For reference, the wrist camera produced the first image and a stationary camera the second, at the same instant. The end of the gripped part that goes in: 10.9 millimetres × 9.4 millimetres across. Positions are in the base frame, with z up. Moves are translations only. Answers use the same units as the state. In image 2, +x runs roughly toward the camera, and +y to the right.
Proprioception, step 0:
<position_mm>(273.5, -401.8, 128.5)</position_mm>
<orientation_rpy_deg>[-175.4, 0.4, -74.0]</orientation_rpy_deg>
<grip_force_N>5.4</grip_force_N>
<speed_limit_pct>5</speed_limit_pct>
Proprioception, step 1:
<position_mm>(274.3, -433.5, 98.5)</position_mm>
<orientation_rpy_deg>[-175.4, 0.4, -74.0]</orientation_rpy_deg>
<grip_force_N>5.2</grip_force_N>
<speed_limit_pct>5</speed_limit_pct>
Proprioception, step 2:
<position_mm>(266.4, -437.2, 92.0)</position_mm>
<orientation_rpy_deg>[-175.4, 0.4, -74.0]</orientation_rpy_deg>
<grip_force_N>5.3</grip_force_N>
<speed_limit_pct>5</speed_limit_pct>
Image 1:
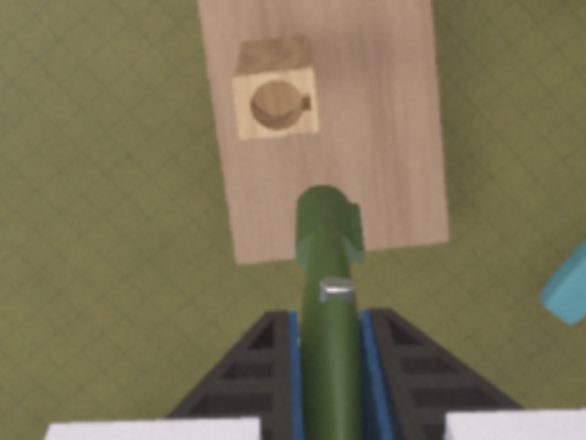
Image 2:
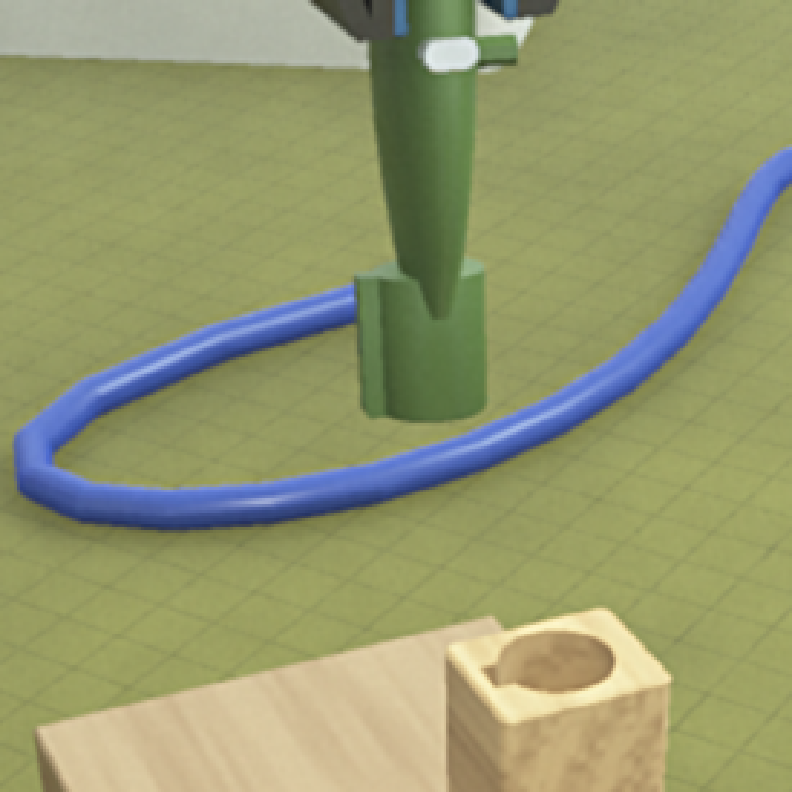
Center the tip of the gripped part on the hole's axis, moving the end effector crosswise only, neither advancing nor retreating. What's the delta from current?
(8.5, 10.5, 0.0)
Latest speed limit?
5%
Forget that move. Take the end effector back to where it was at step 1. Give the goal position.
(274.3, -433.5, 98.5)
